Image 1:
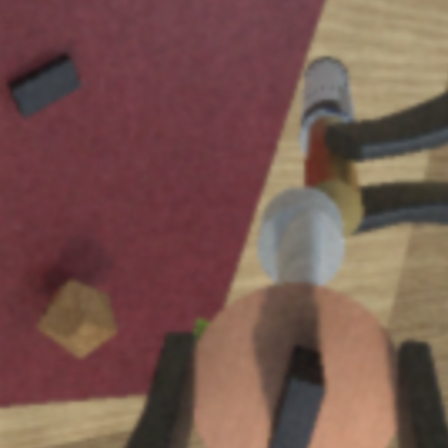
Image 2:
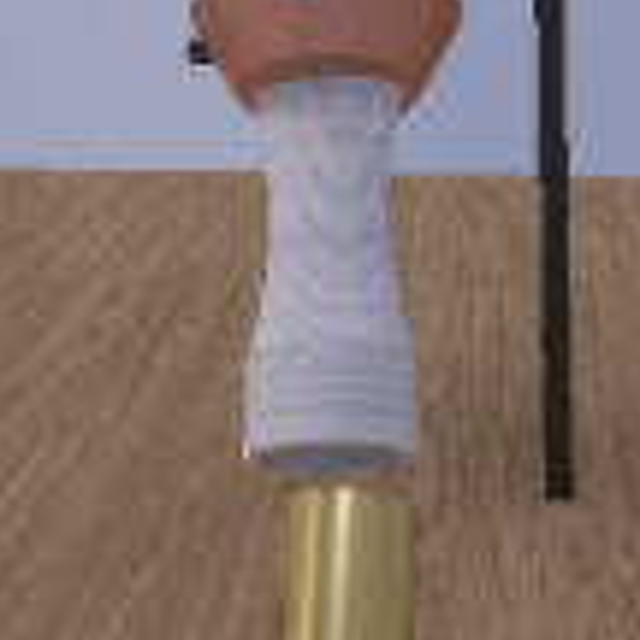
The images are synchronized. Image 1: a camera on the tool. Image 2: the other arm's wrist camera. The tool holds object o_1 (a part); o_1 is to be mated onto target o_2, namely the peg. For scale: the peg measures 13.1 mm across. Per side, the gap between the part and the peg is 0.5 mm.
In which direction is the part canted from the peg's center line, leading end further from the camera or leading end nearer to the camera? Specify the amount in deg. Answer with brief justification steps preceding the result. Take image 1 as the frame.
Leading end at (301, 226)
50 mm back along its center line: (295, 388)
If it were straight, that would be at (294, 358)
The difference has a component of 29.9 px further from the camera
At about 6.79 px/mm, that's 29.9 / 6.79 = 4.4 mm
Its back end leans asin(4.4 / 50) = 5° that way, so its leading end points nearer to the camera
Final answer: 5 degrees nearer
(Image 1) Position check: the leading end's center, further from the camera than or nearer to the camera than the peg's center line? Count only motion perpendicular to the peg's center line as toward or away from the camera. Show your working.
Image 1: leading end at (301, 226), peg at (332, 210)
Image 2: leading end at (331, 460), peg at (350, 505)
Let g be the gap along the axis, d the offset away from image 1's camera, and s the offset to the right in image 1
s ≈ -6.7 mm
In image 1 it looks 2.8 mm out along the axis: 0.35 g + 0.93 d + 0.05 s = 2.8
In image 2 it looks 4.0 mm out along the axis: 0.98 g + 0.02 d + 0.18 s = 4.0
Solving: g = 5.3 mm, d = 1.4 mm
Final answer: further
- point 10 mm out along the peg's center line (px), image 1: (333, 229)
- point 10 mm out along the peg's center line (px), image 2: (357, 396)
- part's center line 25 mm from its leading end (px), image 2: (329, 219)
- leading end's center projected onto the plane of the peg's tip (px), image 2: (327, 516)
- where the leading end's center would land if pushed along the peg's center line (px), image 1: (301, 216)
